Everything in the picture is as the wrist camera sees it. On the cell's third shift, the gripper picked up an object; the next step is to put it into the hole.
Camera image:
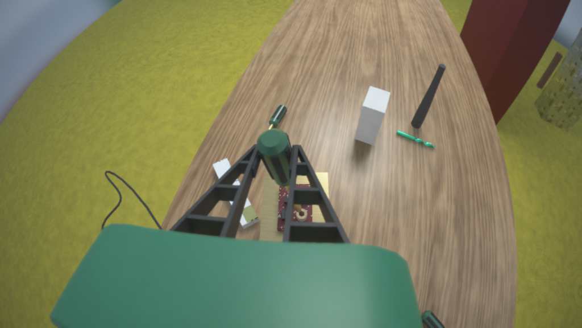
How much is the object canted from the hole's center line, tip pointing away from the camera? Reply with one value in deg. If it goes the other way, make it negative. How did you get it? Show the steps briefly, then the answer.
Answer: Tip at (298, 209)
50 mm back along its center line: (291, 190)
If it were straight, that would be at (297, 185)
The difference has a component of 4.5 px towards the camera
At about 1.2 px/mm, that's 4.5 / 1.2 = 3.8 mm
Its upper end leans asin(3.8 / 50) = 4° that way, so its tip points away from the camera
=> 4
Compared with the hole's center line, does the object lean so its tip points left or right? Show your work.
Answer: Tip at (298, 209)
50 mm back along its center line: (291, 190)
If it were straight, that would be at (297, 185)
The difference has a component of 6.6 px left
At about 1.34 px/mm, that's 6.6 / 1.34 = 4.9 mm
Its upper end leans asin(4.9 / 50) = 6° that way, so its tip points right
=> right
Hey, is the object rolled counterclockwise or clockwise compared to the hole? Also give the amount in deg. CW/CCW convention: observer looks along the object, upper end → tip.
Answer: Unclear from this view: probably between 24 degrees clockwise and 16 degrees counterclockwise. I'd look again from closer, or from another side.
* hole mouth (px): (301, 213)
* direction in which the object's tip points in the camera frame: [0.14, 0.46, 0.88]
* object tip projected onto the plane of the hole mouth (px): (298, 213)
